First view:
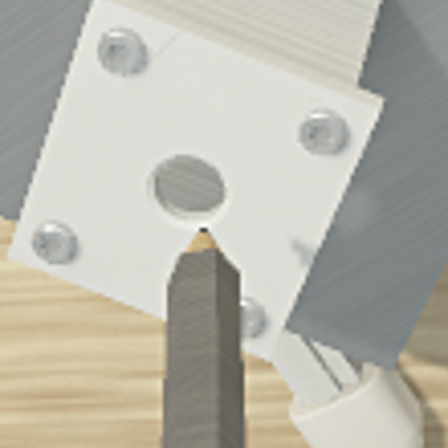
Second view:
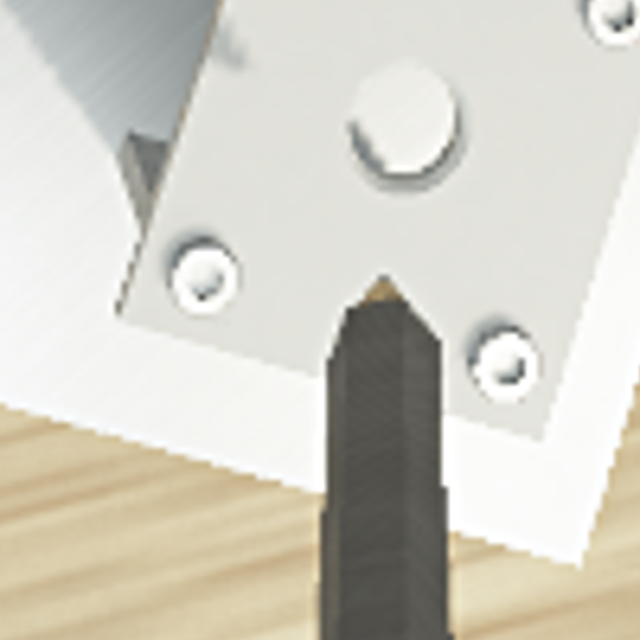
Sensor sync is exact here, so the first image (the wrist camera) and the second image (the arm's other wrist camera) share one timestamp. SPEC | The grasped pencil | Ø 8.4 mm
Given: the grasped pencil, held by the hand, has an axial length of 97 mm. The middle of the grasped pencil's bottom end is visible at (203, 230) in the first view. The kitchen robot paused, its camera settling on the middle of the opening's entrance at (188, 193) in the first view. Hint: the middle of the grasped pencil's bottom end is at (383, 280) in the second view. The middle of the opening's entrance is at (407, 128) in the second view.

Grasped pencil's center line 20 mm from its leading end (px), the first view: (203, 310)
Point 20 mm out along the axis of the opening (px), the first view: (156, 272)
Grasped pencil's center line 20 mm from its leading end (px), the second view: (383, 396)
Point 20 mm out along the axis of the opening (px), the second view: (457, 201)
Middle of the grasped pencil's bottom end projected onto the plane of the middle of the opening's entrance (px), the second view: (341, 204)
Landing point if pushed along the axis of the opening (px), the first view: (231, 156)
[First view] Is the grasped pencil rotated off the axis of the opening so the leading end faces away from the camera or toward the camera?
Away
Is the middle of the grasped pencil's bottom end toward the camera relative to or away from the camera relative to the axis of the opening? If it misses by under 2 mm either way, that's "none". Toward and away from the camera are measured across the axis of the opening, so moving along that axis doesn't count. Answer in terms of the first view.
Toward
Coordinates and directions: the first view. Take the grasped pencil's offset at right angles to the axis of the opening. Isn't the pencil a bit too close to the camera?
Yes
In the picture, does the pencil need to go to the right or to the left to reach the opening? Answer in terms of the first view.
It needs to go to the left.
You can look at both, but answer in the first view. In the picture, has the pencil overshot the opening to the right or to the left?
It has overshot to the right.
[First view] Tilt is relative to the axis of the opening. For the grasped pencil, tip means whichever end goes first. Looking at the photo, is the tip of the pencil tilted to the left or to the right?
To the left.
